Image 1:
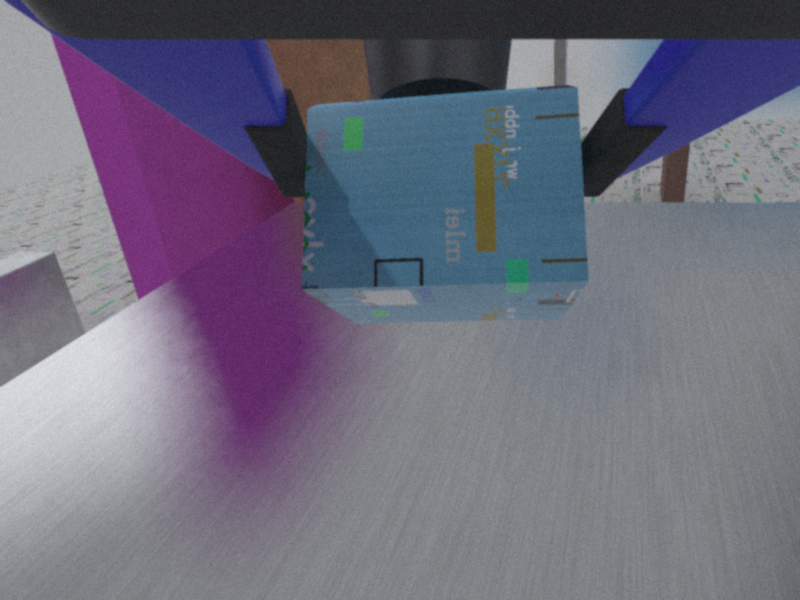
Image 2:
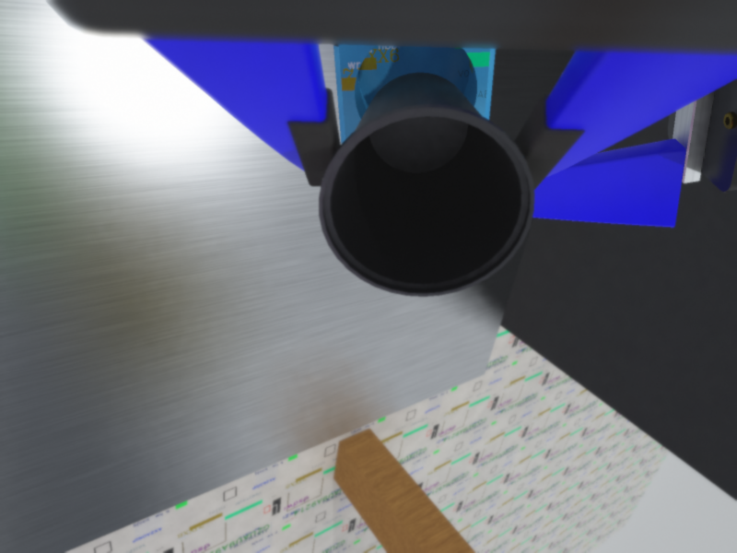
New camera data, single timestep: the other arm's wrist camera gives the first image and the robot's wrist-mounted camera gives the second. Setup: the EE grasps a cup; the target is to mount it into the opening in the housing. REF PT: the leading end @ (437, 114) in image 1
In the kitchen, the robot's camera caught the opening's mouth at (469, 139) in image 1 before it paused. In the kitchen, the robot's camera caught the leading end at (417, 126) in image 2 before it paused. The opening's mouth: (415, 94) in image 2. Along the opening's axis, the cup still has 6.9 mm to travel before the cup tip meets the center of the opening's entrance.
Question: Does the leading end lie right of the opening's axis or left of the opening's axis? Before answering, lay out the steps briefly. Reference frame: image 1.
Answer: Leading end at (437, 114), opening at (469, 139)
Gap along the axis ≈ 6.9 mm
Pushed straight in, it lands at (438, 140)
Its miss has a component of 31.1 px left
Scale that way ≈ 4.14 px/mm
Offset = 31.1 / 4.14 = 7.5 mm
So: Left
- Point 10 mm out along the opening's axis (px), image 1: (468, 101)
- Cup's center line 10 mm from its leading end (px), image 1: (437, 76)
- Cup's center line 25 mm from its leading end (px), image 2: (420, 161)
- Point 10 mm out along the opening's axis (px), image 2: (416, 105)
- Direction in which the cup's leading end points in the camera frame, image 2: [0.04, -0.60, 0.80]
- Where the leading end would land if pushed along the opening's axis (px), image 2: (417, 117)
